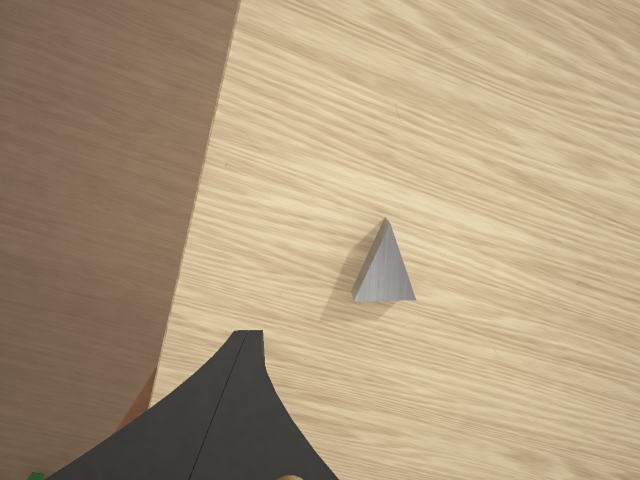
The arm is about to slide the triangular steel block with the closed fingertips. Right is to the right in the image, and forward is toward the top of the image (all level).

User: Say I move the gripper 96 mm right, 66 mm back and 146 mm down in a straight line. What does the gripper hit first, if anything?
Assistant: The triangular steel block
